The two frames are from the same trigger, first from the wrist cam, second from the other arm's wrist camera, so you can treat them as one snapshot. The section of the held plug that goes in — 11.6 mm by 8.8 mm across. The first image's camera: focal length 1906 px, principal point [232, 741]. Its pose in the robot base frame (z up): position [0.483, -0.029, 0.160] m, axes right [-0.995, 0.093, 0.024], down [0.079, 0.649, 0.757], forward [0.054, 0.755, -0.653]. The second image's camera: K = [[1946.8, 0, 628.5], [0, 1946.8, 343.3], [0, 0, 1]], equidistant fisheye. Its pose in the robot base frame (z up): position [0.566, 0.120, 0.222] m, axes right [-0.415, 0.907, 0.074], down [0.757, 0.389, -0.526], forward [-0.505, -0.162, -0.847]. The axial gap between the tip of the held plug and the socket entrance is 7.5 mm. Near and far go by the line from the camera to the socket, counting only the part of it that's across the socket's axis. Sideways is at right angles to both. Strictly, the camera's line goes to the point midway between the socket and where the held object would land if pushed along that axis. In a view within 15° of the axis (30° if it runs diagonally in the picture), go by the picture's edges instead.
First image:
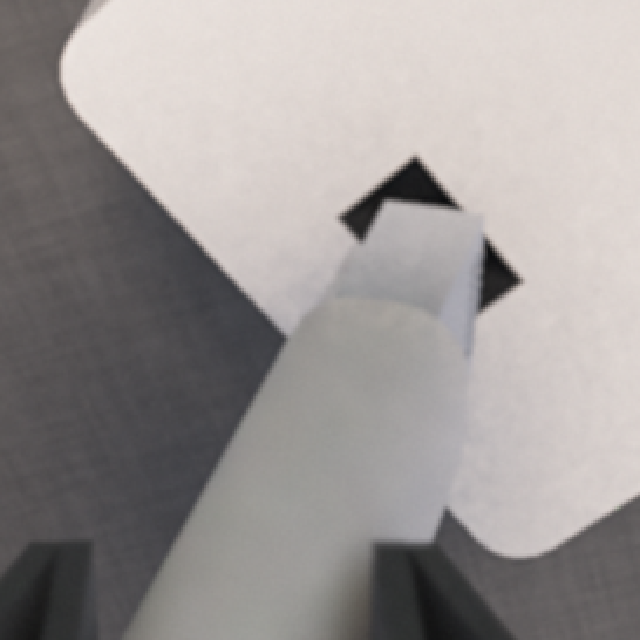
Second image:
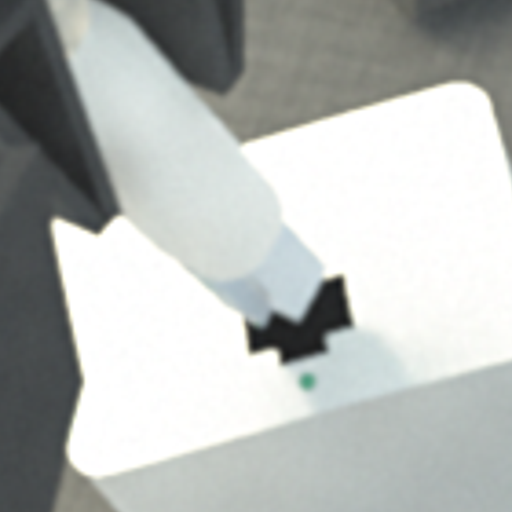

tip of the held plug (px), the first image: [430, 285]
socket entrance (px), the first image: [431, 249]
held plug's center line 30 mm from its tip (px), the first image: [314, 536]
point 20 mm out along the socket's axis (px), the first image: [415, 388]
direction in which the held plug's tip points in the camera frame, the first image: [0.29, -0.64, 0.71]
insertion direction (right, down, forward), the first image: [0.13, -0.64, 0.76]
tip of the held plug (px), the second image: [270, 273]
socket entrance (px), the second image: [296, 314]
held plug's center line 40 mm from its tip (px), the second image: [110, 112]
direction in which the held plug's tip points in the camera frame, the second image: [0.19, 0.32, 0.93]
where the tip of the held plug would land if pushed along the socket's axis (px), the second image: [290, 309]
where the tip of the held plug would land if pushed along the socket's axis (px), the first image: [436, 237]
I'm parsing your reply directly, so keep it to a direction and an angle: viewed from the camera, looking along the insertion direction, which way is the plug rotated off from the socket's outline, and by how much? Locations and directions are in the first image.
clockwise 42.6°
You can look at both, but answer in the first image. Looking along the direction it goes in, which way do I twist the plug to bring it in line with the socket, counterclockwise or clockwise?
Twist it 42.6° counterclockwise.
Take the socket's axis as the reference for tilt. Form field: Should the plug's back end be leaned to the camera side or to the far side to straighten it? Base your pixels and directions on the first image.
The back end should be leaned 2.7° to the camera side.
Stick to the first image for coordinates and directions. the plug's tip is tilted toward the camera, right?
yes
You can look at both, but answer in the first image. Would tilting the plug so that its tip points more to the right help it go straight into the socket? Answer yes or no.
no
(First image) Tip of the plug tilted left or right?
Right
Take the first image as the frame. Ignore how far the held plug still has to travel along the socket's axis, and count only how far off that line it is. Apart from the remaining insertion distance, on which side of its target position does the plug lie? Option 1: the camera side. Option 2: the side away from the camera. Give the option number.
1
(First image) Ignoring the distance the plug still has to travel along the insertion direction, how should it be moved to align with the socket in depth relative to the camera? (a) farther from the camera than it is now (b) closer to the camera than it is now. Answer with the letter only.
a
